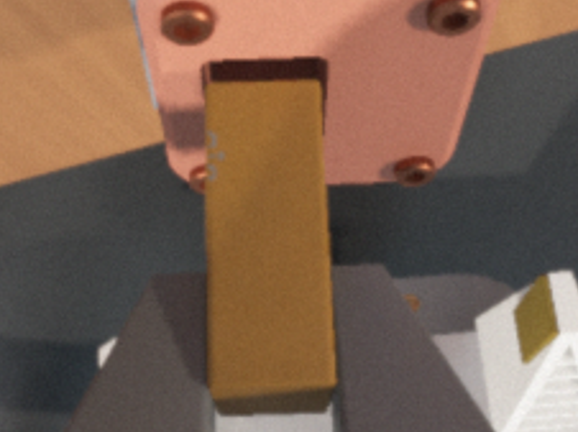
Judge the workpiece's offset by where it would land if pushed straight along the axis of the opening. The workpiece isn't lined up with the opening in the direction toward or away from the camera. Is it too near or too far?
Too near
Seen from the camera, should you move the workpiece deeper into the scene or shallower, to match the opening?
Deeper
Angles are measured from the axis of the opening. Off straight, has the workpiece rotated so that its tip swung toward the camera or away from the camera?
Toward the camera
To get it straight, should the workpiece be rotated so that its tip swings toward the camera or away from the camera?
Away from the camera
